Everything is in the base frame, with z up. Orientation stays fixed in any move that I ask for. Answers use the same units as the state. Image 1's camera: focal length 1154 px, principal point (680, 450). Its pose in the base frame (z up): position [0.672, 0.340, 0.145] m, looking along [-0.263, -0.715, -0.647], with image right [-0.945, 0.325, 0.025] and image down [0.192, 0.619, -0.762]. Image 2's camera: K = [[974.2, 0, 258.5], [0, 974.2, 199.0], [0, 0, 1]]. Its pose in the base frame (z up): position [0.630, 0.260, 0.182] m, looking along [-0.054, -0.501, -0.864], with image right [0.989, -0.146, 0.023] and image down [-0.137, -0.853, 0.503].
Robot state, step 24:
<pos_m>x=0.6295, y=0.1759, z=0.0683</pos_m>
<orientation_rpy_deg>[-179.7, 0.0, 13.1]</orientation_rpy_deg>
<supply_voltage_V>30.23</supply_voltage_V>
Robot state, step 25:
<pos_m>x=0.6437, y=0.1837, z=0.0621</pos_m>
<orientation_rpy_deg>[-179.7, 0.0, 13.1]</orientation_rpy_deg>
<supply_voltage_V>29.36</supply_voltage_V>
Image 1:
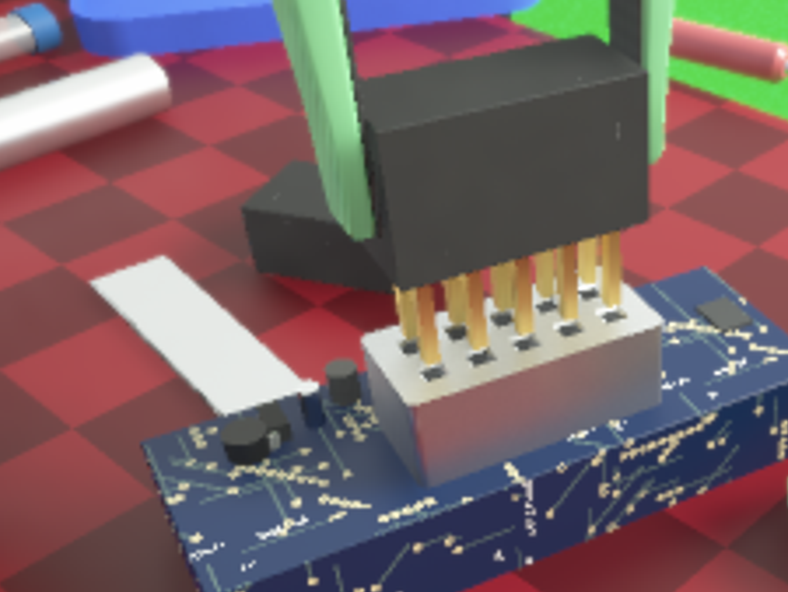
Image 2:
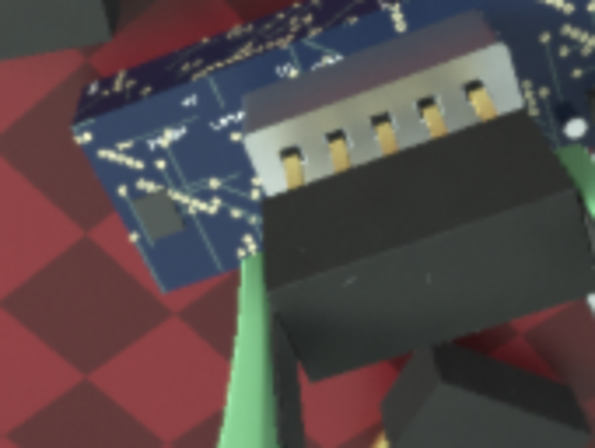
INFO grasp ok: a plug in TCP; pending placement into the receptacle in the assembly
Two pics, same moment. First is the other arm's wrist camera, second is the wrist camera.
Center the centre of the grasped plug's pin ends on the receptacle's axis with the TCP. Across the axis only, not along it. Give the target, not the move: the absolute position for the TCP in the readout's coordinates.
x=0.6437, y=0.1837, z=0.0621
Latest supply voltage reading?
29.36 V
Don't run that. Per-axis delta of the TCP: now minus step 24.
x=0.0142, y=0.0078, z=-0.0062
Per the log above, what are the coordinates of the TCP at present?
x=0.6437, y=0.1837, z=0.0621
